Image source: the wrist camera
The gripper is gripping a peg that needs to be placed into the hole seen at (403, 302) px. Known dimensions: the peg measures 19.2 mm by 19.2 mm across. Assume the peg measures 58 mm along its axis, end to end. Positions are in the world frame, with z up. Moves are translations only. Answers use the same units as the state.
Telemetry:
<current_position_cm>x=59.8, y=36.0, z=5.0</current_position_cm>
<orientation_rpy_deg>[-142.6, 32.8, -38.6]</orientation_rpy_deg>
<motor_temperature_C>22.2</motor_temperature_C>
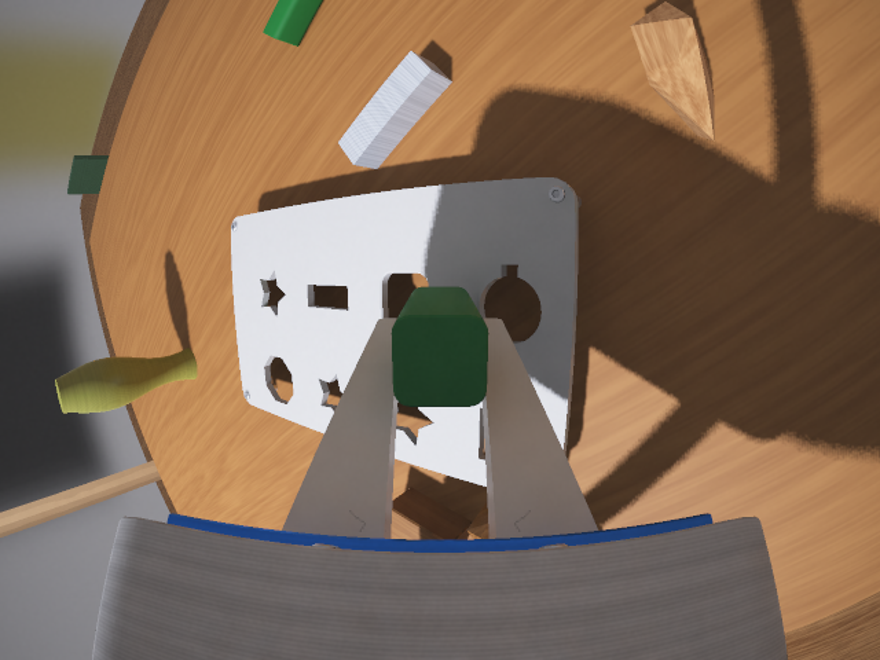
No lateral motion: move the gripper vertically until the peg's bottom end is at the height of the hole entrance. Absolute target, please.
x=59.8, y=36.0, z=4.2
